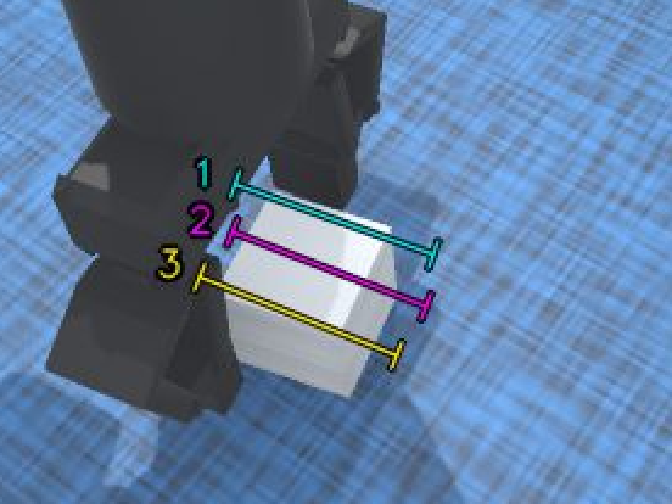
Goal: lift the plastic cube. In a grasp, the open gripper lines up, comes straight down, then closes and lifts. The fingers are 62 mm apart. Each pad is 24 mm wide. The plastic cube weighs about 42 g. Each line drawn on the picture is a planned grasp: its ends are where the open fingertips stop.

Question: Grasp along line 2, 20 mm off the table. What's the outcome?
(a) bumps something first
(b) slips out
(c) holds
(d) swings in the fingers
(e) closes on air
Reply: c
